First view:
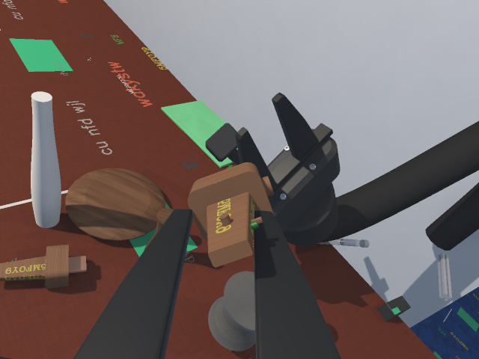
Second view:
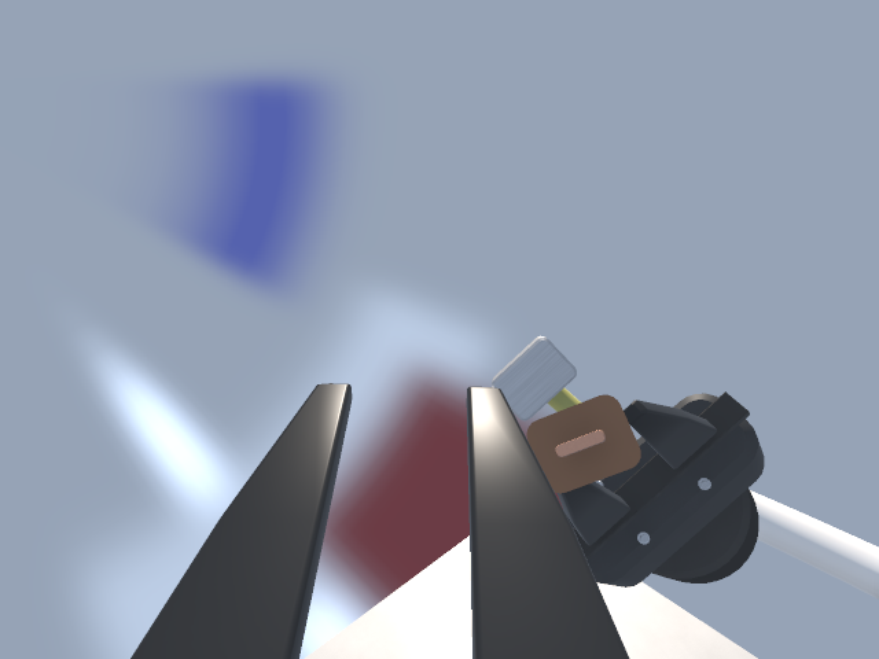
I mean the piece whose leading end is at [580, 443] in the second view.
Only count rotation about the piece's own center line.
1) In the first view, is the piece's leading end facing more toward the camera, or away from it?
away
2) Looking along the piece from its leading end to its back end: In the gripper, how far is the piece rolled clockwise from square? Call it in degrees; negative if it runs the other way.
21
